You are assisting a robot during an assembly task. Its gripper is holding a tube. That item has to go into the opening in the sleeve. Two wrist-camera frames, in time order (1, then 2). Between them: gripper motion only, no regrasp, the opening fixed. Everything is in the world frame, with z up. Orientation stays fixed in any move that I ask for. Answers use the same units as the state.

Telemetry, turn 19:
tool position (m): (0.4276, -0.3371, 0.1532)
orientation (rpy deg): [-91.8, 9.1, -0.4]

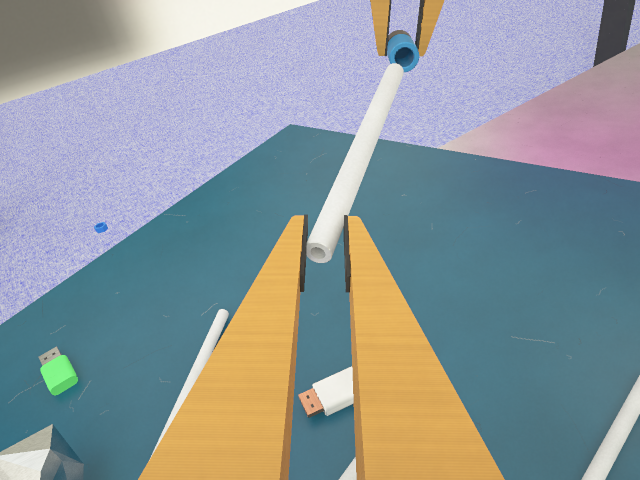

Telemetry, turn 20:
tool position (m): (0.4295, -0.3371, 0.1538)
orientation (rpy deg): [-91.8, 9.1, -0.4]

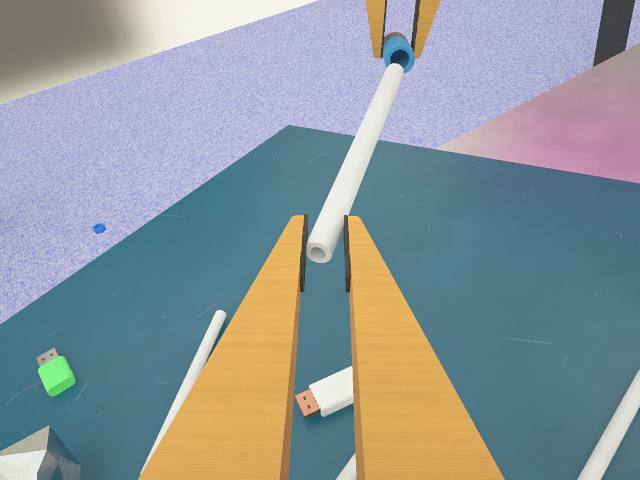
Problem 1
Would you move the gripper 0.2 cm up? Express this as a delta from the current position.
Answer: (0.0000, 0.0000, 0.0020)
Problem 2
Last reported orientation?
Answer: [-91.8, 9.1, -0.4]
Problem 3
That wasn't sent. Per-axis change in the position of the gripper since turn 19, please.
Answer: (0.0019, 0.0000, 0.0006)
